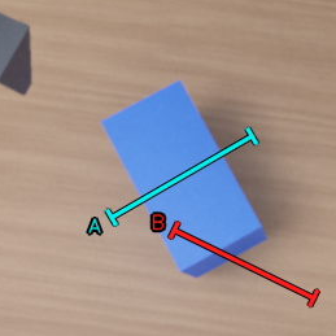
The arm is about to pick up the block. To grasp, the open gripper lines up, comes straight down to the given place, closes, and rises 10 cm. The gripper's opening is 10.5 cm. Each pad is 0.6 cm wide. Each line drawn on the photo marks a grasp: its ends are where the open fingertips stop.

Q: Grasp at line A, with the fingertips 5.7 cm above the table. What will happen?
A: It's held firmly, and lifts cleanly.
